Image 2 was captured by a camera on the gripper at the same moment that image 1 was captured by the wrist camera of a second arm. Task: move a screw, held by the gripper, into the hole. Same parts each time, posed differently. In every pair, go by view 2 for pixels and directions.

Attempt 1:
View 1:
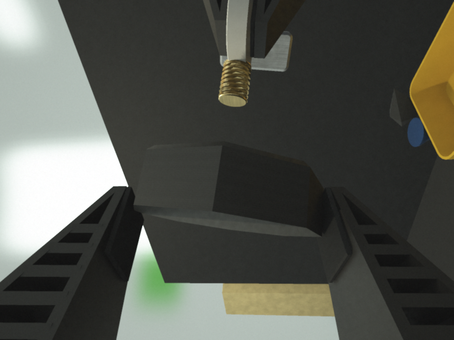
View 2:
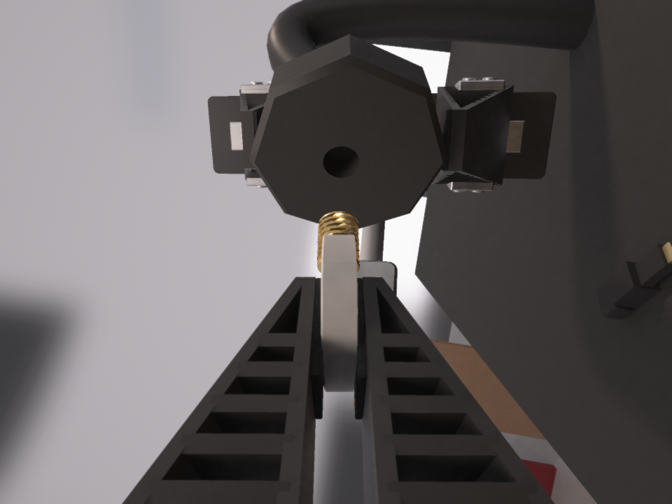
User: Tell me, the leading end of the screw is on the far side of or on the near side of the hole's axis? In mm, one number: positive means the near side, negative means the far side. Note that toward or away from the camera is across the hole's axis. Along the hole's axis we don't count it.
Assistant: -2
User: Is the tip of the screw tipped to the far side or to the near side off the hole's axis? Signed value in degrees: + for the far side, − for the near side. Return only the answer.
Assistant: -6
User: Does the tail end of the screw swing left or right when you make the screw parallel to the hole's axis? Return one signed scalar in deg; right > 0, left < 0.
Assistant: 0

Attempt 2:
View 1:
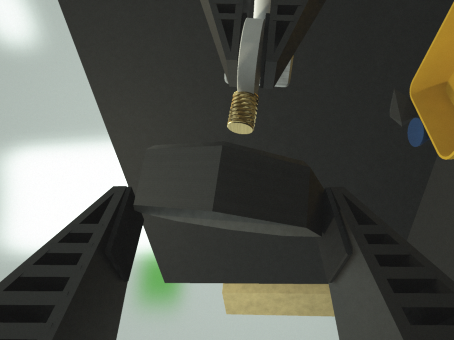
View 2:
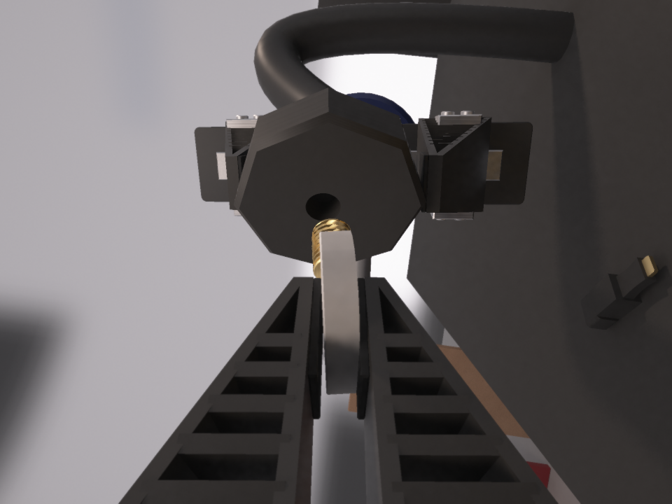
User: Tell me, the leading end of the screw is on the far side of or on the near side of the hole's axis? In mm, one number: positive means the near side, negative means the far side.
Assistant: 7
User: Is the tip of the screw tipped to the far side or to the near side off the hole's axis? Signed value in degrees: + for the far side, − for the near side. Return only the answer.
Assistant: 1
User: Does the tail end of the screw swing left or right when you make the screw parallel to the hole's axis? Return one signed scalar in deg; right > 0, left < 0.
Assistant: -2

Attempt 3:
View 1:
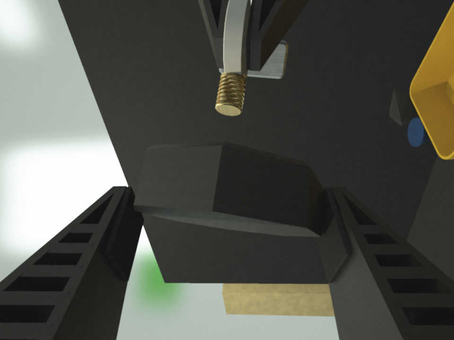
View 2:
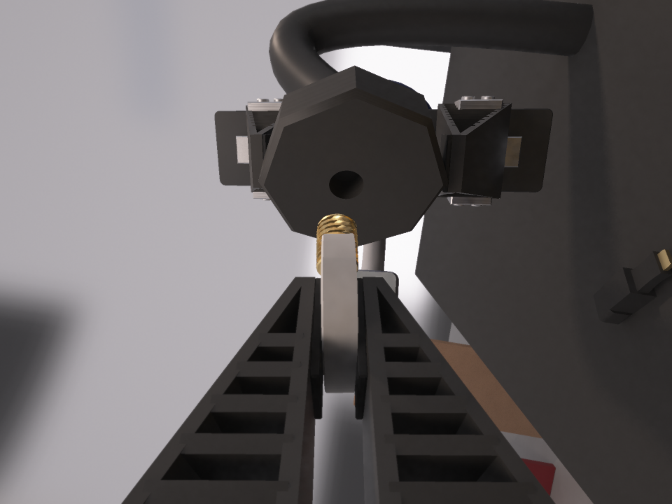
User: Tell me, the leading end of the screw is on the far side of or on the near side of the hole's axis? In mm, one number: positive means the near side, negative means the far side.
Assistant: 5
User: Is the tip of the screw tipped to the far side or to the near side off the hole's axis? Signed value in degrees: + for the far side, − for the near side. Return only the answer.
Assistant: -3
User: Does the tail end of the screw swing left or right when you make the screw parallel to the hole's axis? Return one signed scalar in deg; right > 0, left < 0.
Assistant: -1
